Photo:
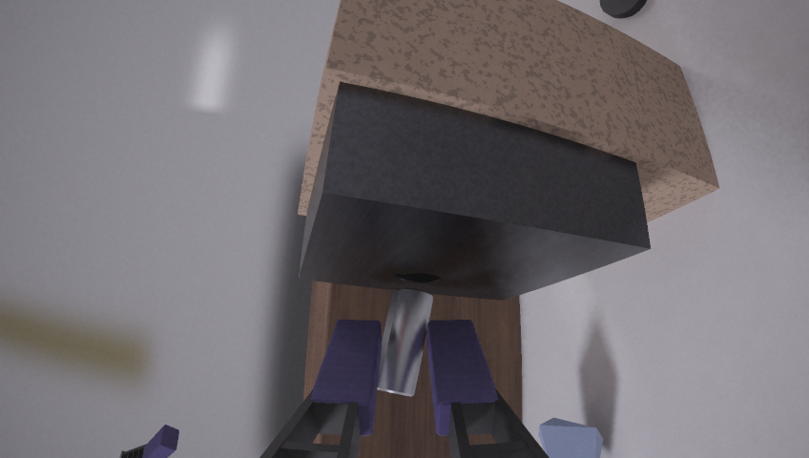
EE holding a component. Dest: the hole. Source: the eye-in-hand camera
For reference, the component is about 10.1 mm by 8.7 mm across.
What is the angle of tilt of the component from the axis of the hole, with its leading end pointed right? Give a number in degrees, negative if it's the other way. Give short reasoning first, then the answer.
Leading end at (416, 292)
20 mm back along its center line: (400, 371)
If it were straight, that would be at (413, 373)
The difference has a component of 12.8 px left
At about 4.19 px/mm, that's 12.8 / 4.19 = 3.1 mm
Its rear end leans asin(3.1 / 20) = 9° that way, so its leading end points right
Answer: 9
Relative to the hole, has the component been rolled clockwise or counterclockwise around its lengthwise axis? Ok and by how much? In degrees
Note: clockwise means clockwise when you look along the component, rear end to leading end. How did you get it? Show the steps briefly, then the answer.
Across its leading end, its midline runs from (398, 289) to (434, 296)
Matched to the hole, that would run from (399, 287) to (433, 297)
So it's rolled about 17° counterclockwise
Answer: counterclockwise, 17°
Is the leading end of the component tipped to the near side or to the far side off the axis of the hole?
far side
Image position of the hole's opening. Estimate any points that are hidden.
(420, 278)
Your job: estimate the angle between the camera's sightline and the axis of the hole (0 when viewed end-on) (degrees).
77°
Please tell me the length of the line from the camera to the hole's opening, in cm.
10.2 cm
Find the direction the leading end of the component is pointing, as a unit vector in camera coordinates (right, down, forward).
[0.20, -0.91, 0.38]
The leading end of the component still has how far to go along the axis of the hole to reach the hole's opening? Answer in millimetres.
3.4 mm
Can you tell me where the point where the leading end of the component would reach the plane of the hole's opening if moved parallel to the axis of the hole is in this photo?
(417, 279)
